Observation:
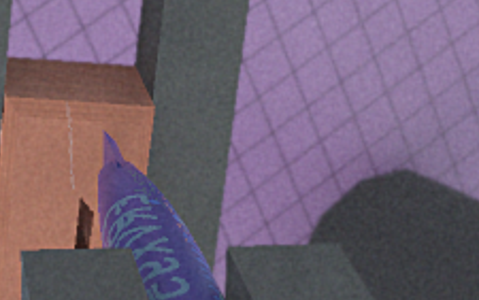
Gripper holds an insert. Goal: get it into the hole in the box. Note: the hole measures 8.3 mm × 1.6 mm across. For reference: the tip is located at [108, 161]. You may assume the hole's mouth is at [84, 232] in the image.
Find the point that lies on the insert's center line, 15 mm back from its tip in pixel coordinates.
[132, 218]
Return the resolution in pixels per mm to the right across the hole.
9.1
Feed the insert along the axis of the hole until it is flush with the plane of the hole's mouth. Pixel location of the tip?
[105, 152]
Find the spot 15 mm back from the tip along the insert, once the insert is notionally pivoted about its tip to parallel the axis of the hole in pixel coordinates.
[129, 218]
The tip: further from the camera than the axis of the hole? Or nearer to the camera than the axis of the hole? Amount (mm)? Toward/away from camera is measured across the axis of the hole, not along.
8.3 mm nearer
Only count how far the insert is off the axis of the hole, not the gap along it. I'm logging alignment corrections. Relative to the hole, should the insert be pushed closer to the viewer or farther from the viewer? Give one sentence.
It should be pushed farther from the viewer.
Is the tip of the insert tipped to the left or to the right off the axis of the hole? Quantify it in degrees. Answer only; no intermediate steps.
1° left
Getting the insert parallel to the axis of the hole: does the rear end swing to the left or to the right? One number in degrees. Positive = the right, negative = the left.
-1
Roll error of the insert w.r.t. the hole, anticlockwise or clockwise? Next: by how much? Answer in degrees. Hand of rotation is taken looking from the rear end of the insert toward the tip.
6° anticlockwise
